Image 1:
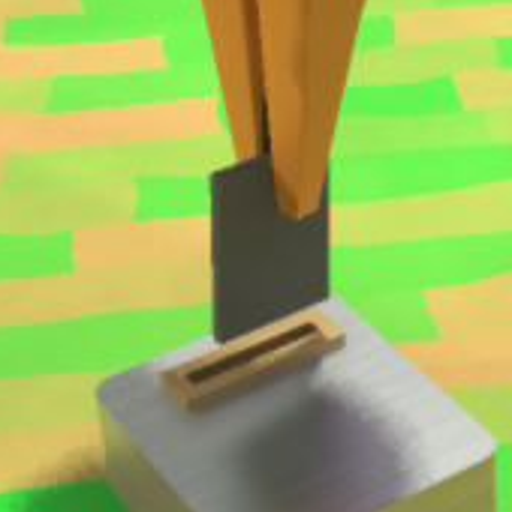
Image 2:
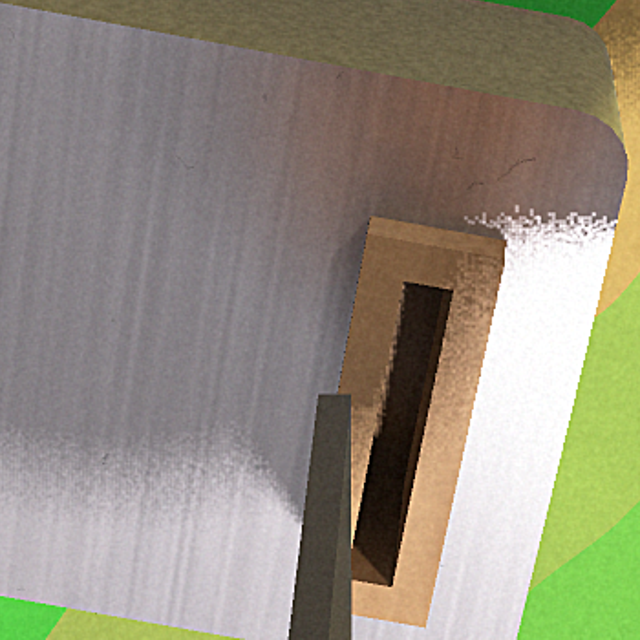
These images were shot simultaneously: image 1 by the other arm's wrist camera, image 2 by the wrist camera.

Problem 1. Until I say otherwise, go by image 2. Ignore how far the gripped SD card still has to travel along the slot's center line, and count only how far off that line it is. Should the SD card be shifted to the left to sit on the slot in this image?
No

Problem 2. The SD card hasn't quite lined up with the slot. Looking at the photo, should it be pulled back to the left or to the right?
It should be pulled back to the right.

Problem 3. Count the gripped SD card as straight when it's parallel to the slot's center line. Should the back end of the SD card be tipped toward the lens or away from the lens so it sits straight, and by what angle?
Toward the lens, 6°

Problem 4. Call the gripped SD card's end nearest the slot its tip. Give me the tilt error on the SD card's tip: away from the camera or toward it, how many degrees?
Toward the camera, 6°

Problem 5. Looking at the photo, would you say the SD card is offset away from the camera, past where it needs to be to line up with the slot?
Yes

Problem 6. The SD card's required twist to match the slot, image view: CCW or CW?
CW

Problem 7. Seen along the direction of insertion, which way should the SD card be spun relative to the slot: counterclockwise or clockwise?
It should be spun clockwise.

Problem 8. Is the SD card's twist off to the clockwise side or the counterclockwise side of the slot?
counterclockwise

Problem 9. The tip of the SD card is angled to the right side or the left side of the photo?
It is angled to the left side.
